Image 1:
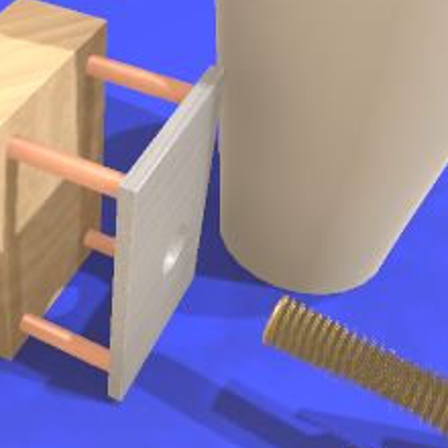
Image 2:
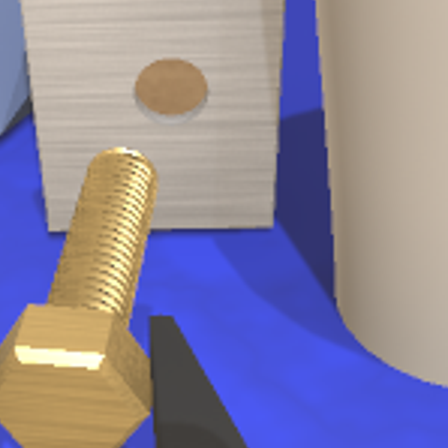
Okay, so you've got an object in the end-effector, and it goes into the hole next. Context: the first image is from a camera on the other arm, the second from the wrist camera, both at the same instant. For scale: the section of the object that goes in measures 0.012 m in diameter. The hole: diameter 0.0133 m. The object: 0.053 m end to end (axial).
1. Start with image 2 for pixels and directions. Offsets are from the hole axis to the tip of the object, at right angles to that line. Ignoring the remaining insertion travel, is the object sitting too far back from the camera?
Yes.

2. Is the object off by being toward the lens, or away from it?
Away from the lens, 1.0 mm.

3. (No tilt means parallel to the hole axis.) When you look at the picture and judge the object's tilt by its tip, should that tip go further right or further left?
The tip should go further left.

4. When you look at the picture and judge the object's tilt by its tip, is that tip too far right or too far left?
The tip is too far right.

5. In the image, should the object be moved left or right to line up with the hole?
Right
